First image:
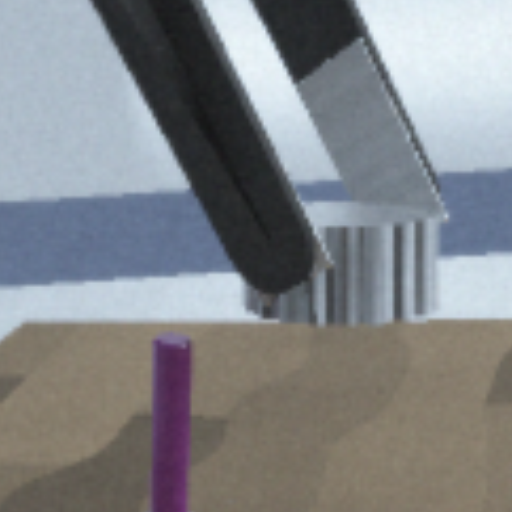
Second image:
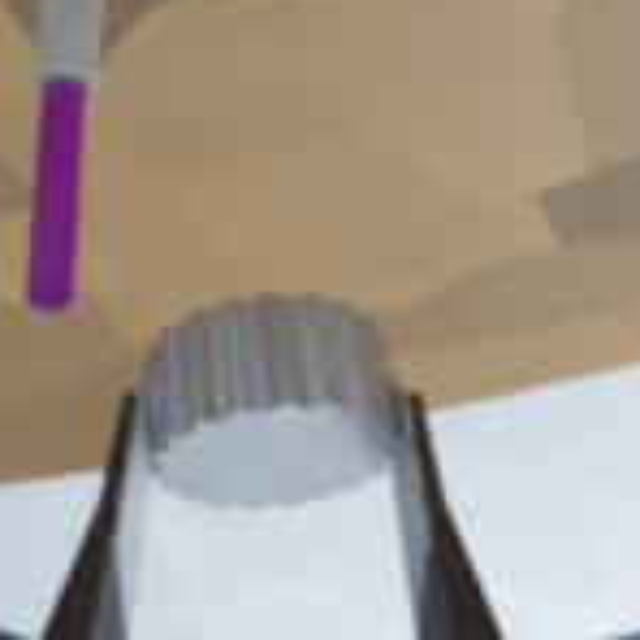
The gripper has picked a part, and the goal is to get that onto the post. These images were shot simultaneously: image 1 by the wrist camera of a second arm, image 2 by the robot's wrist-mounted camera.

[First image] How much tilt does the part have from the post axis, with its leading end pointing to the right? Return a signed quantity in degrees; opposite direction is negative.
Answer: 4
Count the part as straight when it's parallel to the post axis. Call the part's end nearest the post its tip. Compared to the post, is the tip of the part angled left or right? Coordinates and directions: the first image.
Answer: Right.
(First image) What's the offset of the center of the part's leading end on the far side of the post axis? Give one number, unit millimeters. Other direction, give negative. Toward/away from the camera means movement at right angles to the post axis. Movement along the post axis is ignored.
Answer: 13.8
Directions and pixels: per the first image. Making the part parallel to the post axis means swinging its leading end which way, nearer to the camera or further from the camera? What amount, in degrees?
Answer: further, 8 degrees
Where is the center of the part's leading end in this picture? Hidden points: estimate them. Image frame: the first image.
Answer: (341, 307)
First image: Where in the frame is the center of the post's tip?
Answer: (173, 338)
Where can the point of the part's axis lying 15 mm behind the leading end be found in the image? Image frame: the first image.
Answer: (340, 224)
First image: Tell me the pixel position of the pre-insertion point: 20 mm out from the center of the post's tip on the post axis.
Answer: (175, 226)
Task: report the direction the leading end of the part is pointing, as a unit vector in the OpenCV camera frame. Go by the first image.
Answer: [-0.01, 0.93, 0.36]
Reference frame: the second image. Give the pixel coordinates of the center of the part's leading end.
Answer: (264, 357)
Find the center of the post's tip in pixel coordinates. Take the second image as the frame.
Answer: (49, 302)
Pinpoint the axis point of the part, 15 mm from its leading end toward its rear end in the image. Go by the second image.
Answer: (276, 450)
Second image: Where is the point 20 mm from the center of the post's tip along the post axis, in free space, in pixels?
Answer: (43, 443)
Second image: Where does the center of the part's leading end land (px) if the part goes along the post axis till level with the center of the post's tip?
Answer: (263, 338)
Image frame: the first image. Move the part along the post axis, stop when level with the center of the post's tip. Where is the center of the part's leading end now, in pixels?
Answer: (340, 323)
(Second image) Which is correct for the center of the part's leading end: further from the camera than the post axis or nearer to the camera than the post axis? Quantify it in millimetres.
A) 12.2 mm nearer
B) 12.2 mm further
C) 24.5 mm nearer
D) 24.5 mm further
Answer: B
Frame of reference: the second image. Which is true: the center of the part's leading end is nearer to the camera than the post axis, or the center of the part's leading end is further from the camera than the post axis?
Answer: further
